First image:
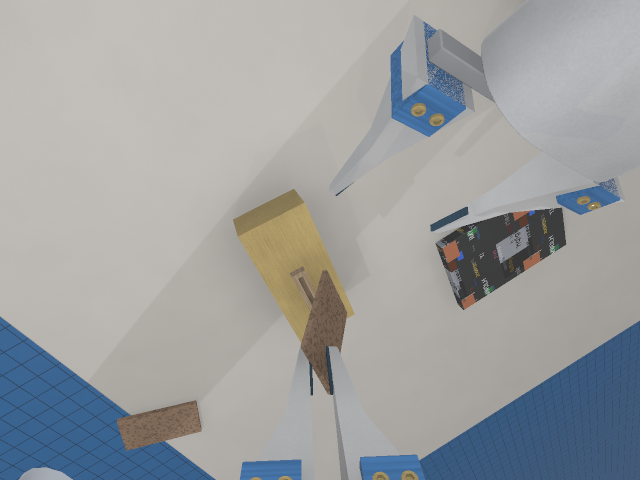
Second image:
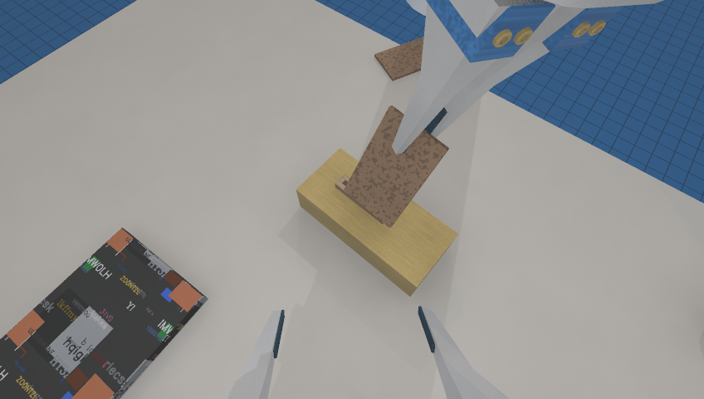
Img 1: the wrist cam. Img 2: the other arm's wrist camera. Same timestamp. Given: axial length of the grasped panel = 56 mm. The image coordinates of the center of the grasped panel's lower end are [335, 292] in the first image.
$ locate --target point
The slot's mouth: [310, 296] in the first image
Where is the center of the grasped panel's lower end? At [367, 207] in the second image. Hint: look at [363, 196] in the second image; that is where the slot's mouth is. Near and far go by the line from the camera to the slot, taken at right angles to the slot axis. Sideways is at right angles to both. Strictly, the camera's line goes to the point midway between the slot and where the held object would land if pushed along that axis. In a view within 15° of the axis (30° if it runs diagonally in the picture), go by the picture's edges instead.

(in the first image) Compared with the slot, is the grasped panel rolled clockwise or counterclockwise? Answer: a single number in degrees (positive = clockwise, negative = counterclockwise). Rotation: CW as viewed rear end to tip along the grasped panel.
-1.4
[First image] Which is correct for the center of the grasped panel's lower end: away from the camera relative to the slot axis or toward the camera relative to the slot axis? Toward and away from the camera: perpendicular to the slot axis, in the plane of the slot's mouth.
toward
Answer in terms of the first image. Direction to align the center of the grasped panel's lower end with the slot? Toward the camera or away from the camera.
away
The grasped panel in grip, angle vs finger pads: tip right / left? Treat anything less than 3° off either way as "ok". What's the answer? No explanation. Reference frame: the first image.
right
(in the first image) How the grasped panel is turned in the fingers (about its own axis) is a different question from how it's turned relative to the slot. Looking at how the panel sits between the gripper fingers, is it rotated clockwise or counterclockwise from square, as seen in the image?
Counterclockwise
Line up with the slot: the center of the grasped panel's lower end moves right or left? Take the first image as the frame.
left
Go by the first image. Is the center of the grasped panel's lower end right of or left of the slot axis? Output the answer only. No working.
right
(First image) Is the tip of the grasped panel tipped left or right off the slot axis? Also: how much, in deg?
right, 28.1°
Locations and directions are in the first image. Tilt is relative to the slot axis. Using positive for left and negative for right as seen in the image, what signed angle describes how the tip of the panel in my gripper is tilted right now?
-28.1°
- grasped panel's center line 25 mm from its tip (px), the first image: [328, 323]
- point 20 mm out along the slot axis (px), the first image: [319, 315]
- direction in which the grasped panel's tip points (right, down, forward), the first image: [0.18, -0.52, 0.83]
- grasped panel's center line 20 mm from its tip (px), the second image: [383, 182]
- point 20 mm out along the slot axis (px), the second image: [364, 180]
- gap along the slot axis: 24.3 mm
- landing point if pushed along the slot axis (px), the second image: [365, 225]
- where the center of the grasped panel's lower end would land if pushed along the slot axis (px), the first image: [322, 270]
